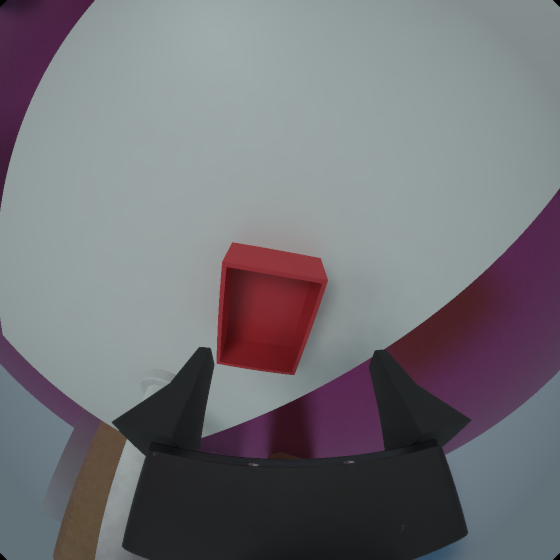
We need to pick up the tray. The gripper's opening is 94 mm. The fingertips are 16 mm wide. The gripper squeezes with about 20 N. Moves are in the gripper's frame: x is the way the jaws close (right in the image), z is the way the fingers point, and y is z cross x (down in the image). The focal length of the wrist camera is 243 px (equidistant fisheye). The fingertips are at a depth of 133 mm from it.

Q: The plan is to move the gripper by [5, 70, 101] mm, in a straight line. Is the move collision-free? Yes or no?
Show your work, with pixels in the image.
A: Path of the gripper's tip: [293, 360] to [290, 333]
Height above the table: 123 mm to 21 mm
Nothing is in the way.
Answer: Yes

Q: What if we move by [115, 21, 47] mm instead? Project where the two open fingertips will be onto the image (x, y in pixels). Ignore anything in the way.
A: [372, 332] and [457, 327]

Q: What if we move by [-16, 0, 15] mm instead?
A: [193, 337] and [342, 342]

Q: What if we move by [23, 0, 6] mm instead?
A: [253, 351] and [401, 349]

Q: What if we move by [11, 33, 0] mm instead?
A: [235, 389] and [372, 388]
